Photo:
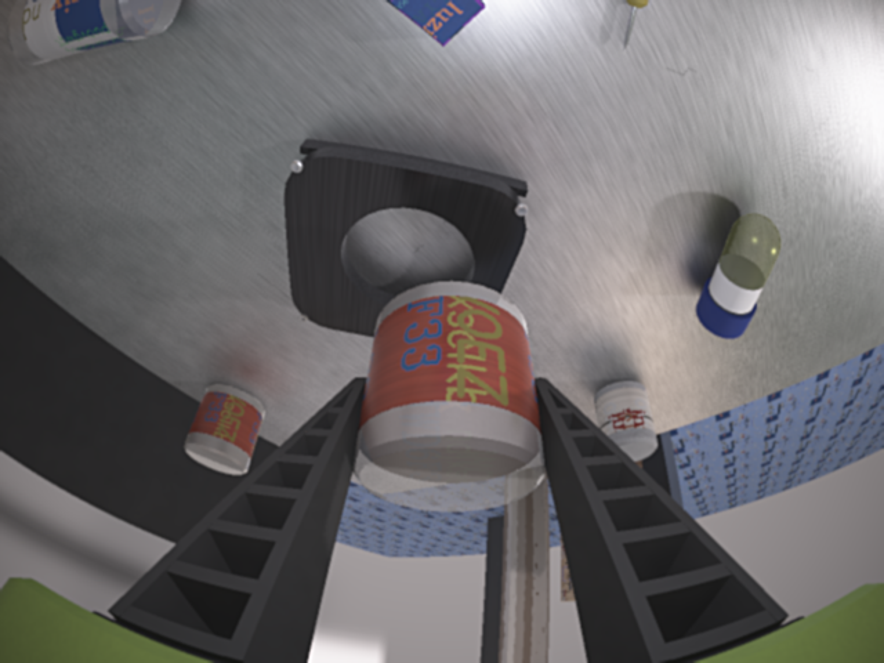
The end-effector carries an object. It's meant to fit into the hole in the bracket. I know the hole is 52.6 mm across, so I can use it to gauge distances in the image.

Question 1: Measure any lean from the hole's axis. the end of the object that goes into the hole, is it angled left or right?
left
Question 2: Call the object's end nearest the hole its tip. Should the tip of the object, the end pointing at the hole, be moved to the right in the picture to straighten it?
Yes
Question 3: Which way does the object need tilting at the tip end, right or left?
Right
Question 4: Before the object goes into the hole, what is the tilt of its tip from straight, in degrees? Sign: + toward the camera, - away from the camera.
-3°
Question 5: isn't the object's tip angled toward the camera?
no
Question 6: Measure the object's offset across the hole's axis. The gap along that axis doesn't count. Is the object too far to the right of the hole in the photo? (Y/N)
Y
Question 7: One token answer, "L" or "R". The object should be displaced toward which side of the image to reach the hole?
L
